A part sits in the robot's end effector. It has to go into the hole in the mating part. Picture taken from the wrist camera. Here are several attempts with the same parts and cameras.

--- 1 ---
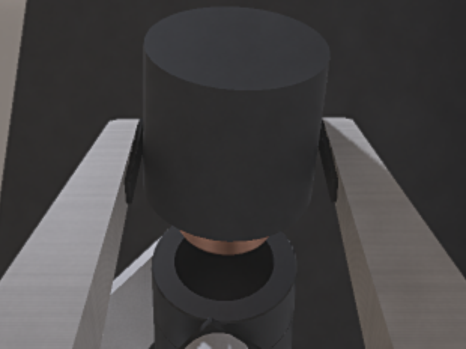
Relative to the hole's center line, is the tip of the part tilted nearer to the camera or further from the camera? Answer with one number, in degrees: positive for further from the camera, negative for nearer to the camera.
0
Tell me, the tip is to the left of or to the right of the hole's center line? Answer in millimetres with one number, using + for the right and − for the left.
+0.1
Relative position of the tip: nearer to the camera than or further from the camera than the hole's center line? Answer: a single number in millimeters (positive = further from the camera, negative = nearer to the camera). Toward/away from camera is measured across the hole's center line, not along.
-2.0
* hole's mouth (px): [224, 258]

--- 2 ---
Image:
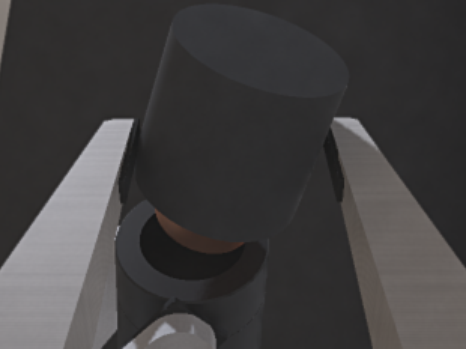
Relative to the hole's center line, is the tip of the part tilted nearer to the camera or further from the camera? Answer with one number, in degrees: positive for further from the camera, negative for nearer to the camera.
-1
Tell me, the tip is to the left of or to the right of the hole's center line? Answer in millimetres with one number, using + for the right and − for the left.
+2.3
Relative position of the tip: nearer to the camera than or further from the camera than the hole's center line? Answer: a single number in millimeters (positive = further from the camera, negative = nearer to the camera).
+2.1
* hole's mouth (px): [192, 237]

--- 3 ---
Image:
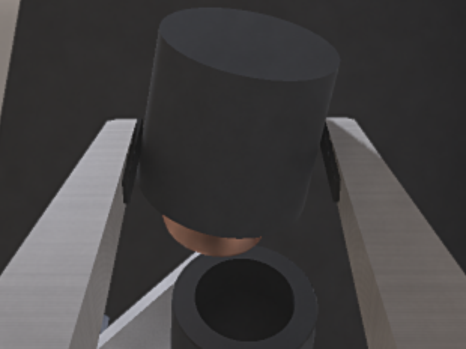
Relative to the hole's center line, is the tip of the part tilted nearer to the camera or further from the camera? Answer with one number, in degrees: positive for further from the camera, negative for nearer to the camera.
-4
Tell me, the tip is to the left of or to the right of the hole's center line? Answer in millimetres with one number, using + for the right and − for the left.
-9.4
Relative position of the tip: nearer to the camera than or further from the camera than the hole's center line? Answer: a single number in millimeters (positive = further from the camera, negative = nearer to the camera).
-0.9
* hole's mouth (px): [244, 296]
